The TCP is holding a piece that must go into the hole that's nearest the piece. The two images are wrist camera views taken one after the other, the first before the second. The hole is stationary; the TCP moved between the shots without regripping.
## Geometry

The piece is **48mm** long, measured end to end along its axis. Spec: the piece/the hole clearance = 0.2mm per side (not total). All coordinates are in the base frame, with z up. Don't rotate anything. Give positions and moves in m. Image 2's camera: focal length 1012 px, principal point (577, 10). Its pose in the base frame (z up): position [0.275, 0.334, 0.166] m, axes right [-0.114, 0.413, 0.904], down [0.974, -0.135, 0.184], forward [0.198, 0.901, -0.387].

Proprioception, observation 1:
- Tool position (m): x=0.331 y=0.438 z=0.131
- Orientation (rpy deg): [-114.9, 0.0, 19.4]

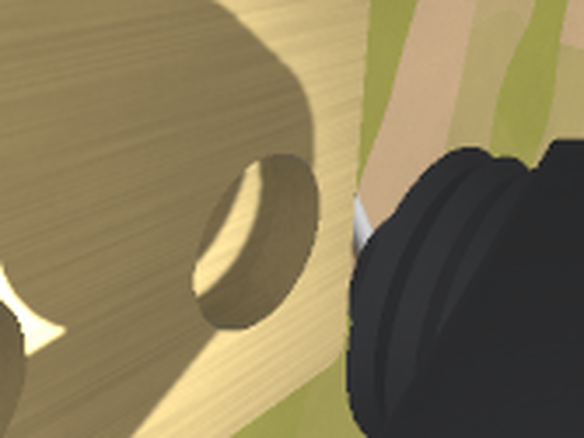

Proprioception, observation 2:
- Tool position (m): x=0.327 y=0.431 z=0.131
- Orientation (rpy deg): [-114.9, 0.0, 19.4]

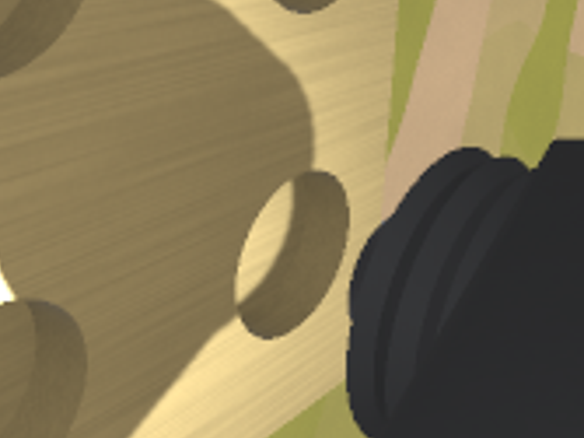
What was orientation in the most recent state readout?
[-114.9, 0.0, 19.4]

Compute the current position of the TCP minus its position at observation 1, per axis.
x=-0.004 y=-0.007 z=0.000

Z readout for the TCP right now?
0.131 m
